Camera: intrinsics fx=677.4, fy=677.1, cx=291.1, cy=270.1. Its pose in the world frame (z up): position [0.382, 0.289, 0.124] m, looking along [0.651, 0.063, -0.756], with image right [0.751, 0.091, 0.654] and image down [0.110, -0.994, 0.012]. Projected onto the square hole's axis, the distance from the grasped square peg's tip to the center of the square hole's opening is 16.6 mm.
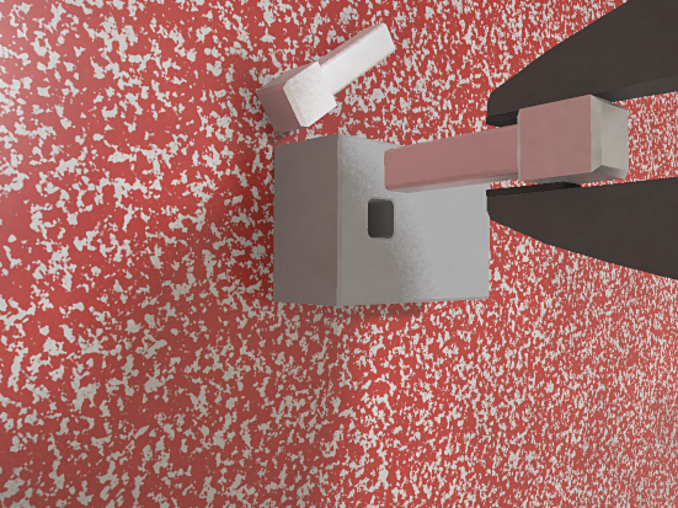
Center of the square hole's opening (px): [382, 218]
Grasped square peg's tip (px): [396, 171]
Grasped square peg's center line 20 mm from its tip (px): [488, 157]
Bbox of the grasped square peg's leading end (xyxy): [382, 148, 410, 193]
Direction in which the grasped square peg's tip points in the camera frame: [-0.66, 0.01, 0.75]
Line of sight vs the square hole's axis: 48.6 degrees
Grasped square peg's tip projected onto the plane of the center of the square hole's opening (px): [335, 179]
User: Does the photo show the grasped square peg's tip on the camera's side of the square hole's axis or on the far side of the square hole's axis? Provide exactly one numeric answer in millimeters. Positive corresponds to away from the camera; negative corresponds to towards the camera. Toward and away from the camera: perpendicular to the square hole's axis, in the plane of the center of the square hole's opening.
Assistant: -13.6
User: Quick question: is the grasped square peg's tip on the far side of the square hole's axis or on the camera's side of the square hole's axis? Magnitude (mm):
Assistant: Camera's side, 13.6 mm
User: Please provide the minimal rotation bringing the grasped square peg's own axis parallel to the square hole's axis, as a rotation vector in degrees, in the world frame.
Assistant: [1, 0, 0]
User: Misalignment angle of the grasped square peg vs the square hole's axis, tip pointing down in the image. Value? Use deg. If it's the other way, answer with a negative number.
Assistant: 1.3
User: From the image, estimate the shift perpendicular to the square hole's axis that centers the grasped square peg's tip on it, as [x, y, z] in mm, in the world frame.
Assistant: [15.4, -5.8, 0.0]
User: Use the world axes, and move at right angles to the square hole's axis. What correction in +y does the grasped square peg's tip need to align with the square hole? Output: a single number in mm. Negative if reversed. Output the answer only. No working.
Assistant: -5.8
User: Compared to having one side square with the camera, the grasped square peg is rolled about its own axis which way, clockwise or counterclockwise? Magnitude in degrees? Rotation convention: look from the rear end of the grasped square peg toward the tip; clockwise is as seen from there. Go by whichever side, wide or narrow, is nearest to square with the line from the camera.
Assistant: Clockwise, 11.2 degrees
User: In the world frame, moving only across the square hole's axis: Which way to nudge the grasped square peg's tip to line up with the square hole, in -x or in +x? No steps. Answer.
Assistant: +x
